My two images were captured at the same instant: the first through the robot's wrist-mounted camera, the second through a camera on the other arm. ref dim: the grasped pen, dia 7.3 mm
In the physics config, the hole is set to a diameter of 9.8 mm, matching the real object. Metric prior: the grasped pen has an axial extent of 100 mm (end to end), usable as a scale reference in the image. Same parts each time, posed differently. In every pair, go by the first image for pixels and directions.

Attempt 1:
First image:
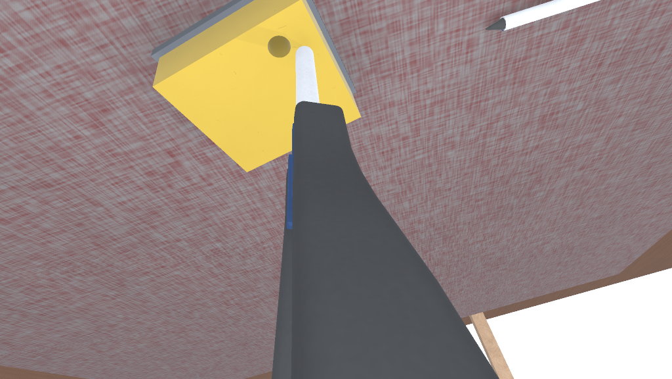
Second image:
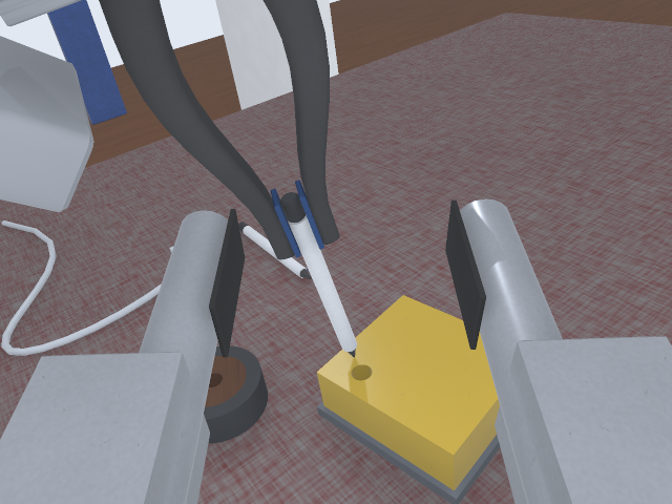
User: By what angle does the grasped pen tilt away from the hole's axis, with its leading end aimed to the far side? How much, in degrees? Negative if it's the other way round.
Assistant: 11
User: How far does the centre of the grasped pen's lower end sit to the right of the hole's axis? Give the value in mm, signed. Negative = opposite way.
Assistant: 10.4
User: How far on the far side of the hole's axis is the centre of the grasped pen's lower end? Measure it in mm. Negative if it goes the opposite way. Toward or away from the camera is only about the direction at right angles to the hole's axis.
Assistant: 2.5
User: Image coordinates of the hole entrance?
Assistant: [279, 46]

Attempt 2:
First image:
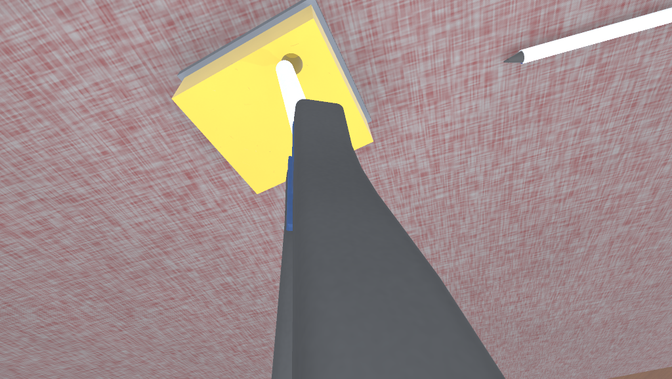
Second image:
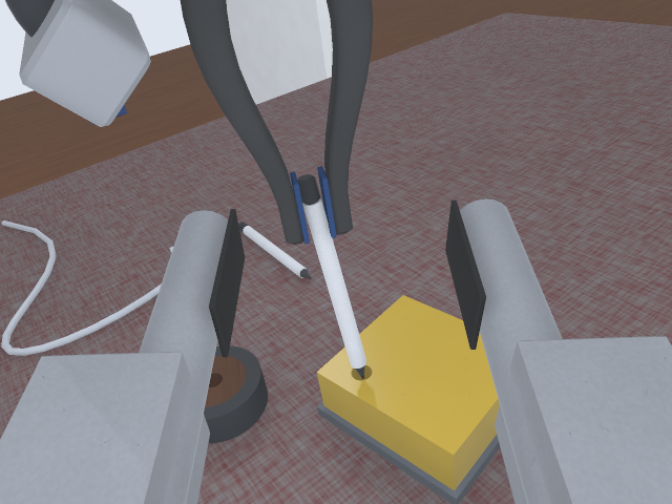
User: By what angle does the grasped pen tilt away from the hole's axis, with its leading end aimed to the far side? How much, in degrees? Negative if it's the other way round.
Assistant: 5
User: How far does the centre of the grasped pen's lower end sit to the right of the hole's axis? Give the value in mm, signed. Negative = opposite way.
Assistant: -4.1
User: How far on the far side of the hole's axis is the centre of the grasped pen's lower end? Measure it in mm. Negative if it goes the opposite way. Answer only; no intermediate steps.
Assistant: -0.4
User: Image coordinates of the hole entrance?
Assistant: [291, 64]

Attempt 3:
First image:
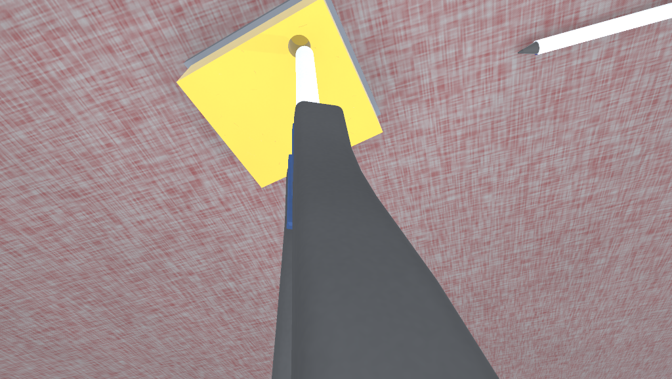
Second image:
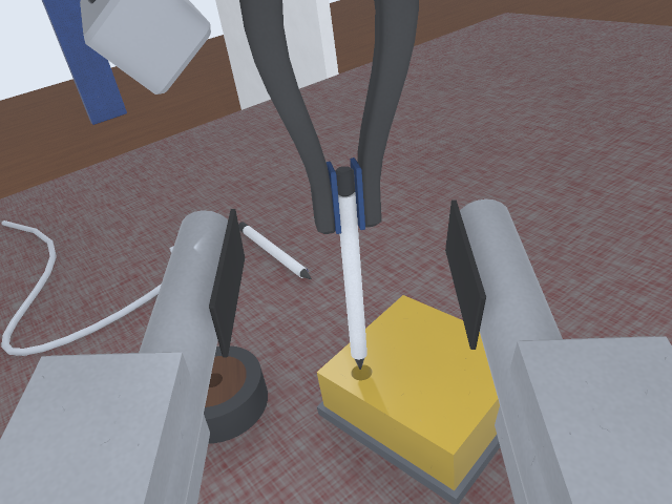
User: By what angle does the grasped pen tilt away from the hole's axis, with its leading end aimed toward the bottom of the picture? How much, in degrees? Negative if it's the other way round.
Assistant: -4
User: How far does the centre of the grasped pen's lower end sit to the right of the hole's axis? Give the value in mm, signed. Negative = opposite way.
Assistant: 2.0
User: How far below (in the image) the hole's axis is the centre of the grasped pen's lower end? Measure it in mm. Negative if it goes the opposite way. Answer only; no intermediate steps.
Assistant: 0.3
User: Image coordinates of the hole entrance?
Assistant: [299, 46]

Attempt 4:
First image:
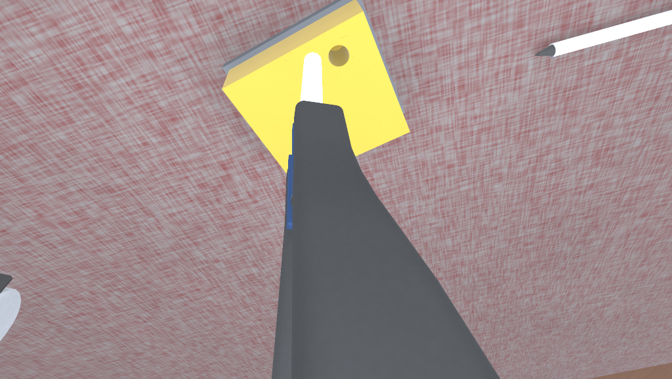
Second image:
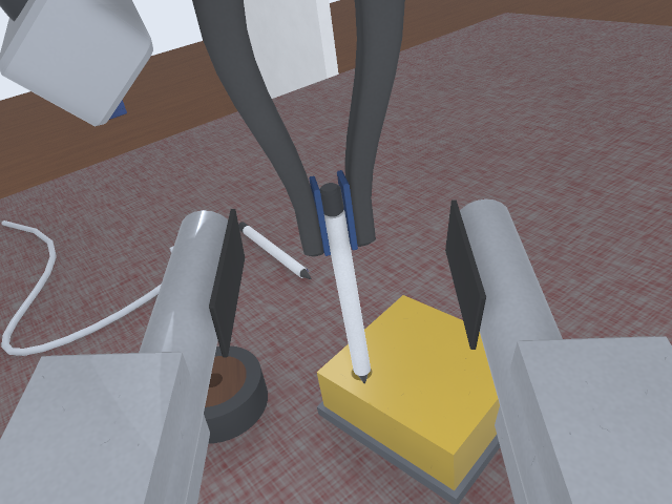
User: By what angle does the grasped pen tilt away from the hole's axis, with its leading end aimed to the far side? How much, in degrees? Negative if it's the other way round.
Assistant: 3
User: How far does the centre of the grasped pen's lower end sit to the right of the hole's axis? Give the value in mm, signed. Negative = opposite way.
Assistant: -11.3
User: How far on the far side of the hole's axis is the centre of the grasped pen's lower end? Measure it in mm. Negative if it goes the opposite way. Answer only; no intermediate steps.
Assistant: -5.4
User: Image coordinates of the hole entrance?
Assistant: [338, 56]
